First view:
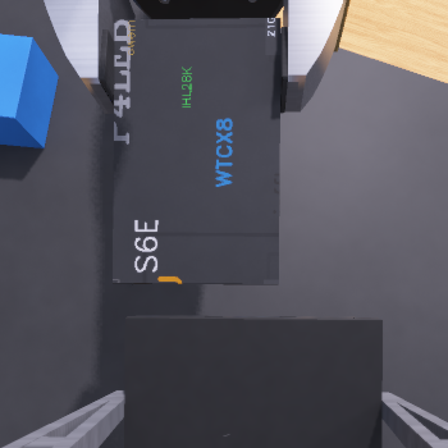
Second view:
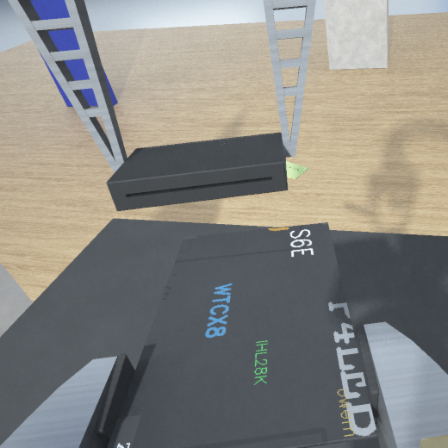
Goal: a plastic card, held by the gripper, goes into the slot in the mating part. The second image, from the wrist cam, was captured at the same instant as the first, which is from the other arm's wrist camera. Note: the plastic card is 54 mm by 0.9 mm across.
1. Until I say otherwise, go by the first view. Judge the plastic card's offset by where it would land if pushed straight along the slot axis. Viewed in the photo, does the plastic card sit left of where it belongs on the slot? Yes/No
Yes
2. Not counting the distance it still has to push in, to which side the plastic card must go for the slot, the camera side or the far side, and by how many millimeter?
To the camera side, 18 mm.
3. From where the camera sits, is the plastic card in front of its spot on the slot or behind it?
behind
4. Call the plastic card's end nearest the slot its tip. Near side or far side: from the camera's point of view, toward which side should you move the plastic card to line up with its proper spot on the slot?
Near side
